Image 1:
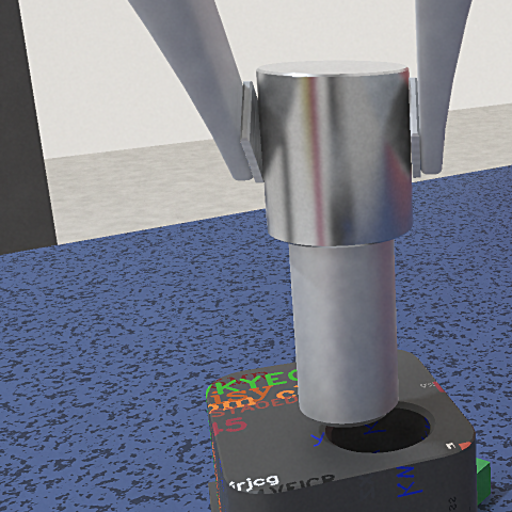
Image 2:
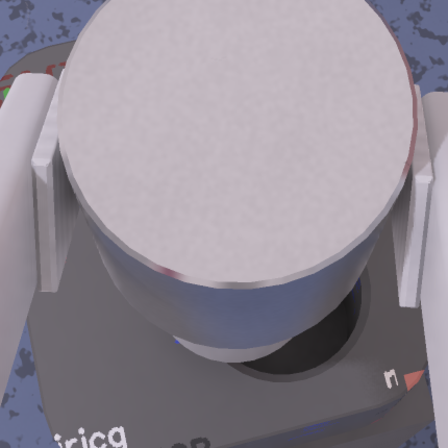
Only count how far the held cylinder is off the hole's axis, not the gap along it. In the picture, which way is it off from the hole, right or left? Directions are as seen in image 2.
left
